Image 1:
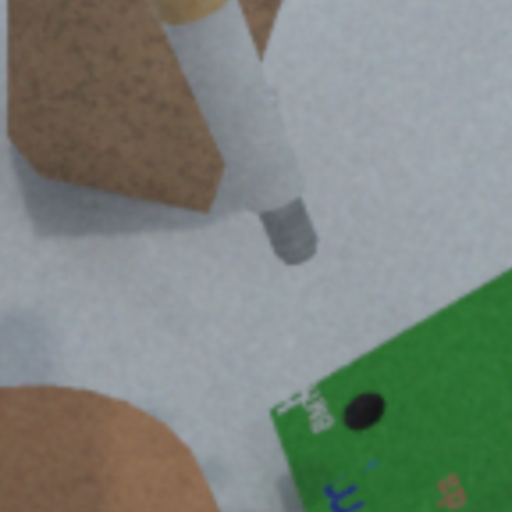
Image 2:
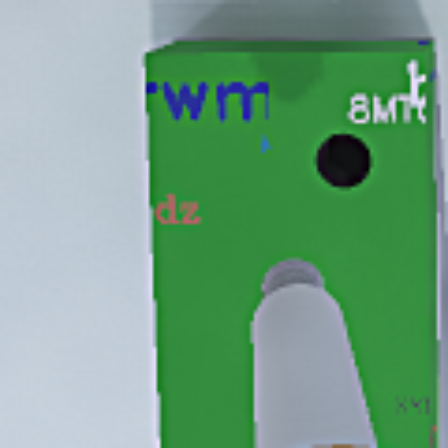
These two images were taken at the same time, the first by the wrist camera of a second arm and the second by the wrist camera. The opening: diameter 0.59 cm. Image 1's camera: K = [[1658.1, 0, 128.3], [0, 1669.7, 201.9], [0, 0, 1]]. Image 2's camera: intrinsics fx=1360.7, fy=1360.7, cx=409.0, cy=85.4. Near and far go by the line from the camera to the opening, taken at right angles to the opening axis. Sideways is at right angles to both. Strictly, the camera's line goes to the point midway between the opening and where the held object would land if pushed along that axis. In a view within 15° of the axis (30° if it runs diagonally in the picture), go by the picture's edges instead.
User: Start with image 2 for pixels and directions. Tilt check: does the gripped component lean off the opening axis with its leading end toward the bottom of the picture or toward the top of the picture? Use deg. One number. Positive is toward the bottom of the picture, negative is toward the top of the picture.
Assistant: -10
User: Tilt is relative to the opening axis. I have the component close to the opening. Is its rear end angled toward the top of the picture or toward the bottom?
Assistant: Bottom
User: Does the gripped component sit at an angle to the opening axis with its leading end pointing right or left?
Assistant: left
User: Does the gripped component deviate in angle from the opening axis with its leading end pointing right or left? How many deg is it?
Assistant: left, 14°
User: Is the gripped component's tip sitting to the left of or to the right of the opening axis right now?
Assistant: left
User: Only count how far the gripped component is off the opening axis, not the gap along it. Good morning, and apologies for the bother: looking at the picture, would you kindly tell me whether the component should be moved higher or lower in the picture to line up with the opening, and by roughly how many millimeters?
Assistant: Higher, by 5.3 mm
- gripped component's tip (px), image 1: [300, 255]
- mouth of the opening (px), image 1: [363, 411]
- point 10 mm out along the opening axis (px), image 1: [327, 363]
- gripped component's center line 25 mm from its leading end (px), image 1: [220, 62]
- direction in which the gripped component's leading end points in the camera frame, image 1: [0.38, 0.84, 0.38]
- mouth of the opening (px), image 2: [343, 161]
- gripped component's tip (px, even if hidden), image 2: [291, 279]
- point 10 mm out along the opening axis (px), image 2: [328, 180]
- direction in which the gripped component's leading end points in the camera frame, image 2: [-0.14, -0.31, 0.94]
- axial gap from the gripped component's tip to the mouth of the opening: 26.9 mm
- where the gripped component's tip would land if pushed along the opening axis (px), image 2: [337, 210]
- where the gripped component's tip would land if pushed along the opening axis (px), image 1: [402, 393]
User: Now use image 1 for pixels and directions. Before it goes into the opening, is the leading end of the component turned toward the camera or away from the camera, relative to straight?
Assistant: toward
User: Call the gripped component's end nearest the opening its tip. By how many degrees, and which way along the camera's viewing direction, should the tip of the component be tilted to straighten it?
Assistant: 12° away from the camera
